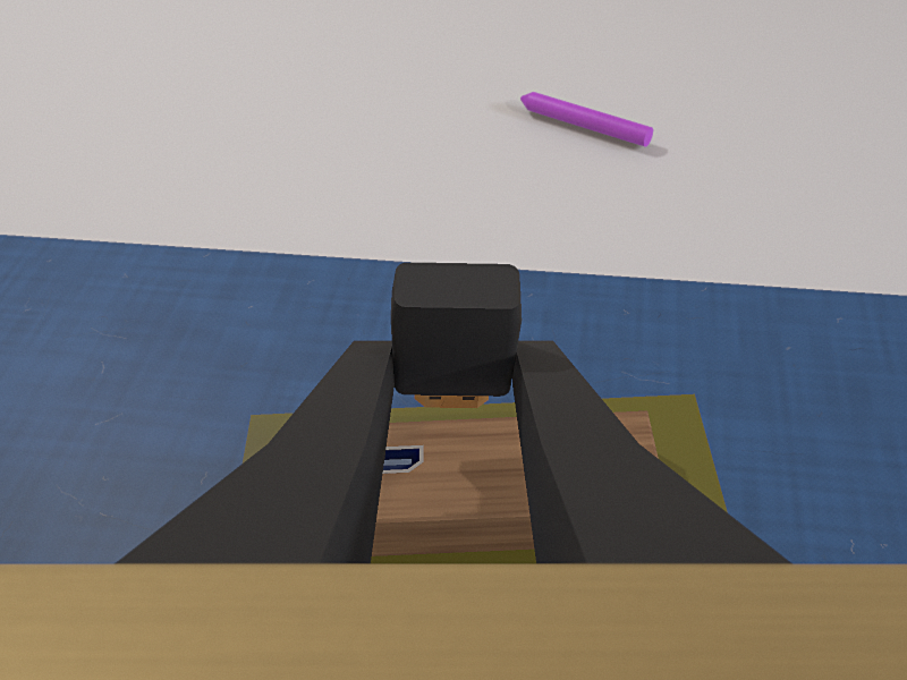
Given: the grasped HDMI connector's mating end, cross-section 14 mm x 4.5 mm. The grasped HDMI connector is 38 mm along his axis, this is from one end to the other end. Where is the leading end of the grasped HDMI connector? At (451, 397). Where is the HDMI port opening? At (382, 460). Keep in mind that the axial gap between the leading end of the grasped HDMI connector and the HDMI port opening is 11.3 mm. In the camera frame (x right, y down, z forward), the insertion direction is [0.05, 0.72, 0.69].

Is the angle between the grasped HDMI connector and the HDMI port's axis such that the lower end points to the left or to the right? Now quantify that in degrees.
2° left
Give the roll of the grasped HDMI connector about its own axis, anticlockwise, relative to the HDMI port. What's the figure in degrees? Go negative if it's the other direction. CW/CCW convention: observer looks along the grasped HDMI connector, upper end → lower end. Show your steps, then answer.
Across its lower end, its midline runs from (414, 397) to (488, 398)
Matched to the HDMI port, that would run from (414, 398) to (488, 397)
So it's rolled about 2° clockwise
=> -2
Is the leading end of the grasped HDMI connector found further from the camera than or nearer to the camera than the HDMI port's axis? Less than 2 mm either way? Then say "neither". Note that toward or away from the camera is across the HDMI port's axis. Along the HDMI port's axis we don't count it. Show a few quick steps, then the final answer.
Lower end at (451, 397), HDMI port at (382, 460)
Gap along the axis ≈ 11.3 mm
Pushed straight in, it lands at (454, 436)
Its miss has a component of 15.0 px further from the camera
Scale that way ≈ 3.94 px/mm
Offset = 15.0 / 3.94 = 3.8 mm
=> Further
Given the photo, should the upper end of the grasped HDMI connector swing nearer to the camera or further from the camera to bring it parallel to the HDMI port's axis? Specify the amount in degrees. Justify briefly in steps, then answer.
Lower end at (451, 397)
30 mm back along its center line: (455, 313)
If it were straight, that would be at (442, 276)
The difference has a component of 32.5 px nearer to the camera
At about 3.99 px/mm, that's 32.5 / 3.99 = 8.1 mm
Its upper end leans asin(8.1 / 30) = 16° that way, so its lower end points further from the camera
=> 16° further
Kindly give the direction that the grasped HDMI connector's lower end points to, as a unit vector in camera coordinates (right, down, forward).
[-0.03, 0.51, 0.86]
